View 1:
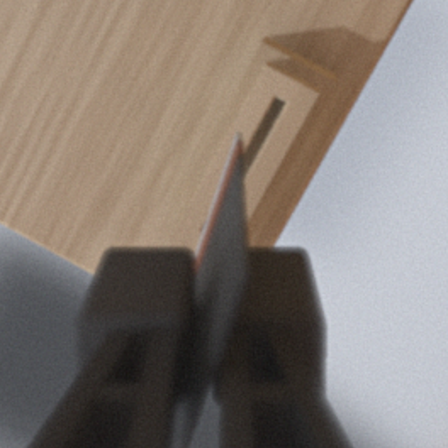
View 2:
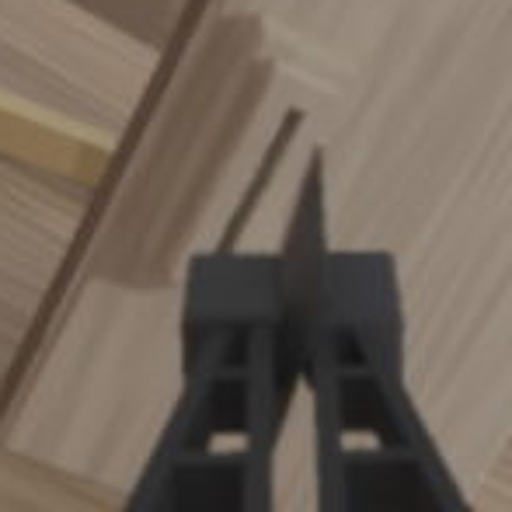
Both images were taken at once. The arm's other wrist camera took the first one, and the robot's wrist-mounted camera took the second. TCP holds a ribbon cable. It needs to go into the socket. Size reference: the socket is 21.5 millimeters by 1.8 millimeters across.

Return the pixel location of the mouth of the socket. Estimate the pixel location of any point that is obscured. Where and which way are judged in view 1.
[243, 167]
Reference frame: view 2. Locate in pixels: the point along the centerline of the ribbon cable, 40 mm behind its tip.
[290, 390]
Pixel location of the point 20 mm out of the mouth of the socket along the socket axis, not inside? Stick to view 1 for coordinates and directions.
[230, 211]
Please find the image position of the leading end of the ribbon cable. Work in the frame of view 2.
[288, 219]
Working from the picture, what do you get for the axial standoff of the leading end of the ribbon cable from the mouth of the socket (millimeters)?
13 mm
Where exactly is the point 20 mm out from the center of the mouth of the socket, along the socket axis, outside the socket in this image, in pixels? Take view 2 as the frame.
[268, 263]
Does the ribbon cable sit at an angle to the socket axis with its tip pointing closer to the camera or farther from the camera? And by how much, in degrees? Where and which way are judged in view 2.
Farther, 2°
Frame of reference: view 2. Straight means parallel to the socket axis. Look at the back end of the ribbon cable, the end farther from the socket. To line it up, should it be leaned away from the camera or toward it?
Away
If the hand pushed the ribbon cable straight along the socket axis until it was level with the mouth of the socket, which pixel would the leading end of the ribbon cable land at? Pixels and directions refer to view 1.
[223, 181]
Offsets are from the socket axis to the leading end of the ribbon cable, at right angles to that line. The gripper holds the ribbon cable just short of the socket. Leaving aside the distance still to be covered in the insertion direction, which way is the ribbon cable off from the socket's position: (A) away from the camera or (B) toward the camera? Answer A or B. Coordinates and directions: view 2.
B
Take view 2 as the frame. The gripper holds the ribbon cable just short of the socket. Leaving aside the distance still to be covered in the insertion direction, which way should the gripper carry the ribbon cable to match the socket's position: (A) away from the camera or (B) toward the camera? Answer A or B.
A
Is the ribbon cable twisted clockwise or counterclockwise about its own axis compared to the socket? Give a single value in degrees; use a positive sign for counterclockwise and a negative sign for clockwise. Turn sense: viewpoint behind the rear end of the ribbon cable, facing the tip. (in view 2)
9
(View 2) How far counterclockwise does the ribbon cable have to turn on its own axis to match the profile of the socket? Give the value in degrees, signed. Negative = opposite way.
-9
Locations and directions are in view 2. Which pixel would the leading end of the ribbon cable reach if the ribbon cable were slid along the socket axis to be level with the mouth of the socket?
[277, 174]
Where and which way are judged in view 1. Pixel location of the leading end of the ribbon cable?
[212, 210]
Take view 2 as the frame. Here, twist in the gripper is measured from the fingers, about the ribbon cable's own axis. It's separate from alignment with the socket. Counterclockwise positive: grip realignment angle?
+18°
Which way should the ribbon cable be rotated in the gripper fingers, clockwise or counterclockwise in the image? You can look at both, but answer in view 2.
Counterclockwise
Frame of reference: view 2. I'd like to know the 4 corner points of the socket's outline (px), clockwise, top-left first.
[289, 107], [303, 114], [219, 272], [205, 267]
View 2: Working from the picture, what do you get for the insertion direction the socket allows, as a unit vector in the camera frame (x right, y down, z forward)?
[-0.09, -0.44, 0.89]
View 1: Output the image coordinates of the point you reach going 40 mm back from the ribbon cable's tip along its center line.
[200, 391]
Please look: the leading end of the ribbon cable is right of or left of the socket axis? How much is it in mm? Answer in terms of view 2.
Right, 3 mm
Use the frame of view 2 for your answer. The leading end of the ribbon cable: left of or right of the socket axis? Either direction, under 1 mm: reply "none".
Right
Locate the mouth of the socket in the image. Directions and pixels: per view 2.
[253, 192]
